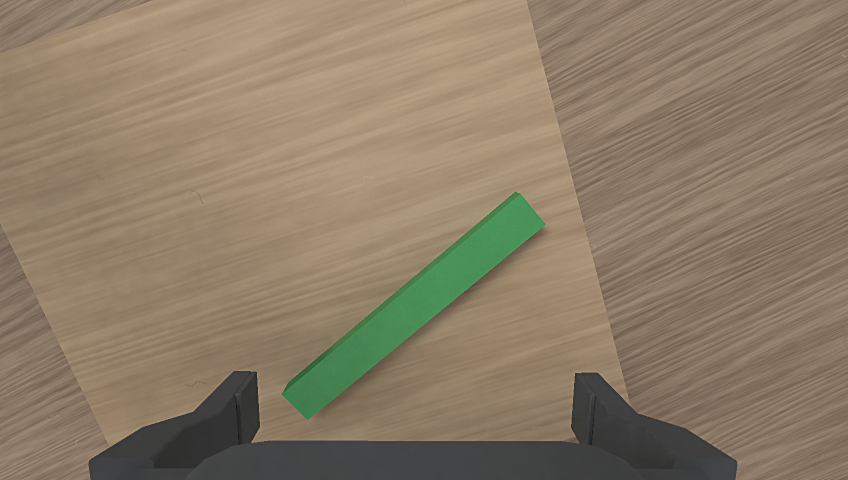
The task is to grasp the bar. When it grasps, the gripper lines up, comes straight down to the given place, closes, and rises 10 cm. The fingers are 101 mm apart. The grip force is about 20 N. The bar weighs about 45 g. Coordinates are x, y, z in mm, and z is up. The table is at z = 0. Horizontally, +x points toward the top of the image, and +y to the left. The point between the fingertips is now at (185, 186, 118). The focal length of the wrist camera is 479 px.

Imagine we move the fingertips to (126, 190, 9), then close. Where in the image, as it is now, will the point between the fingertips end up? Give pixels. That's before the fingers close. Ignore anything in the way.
(411, 397)

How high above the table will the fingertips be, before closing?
9 mm

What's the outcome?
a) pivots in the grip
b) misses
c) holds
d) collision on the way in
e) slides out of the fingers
d
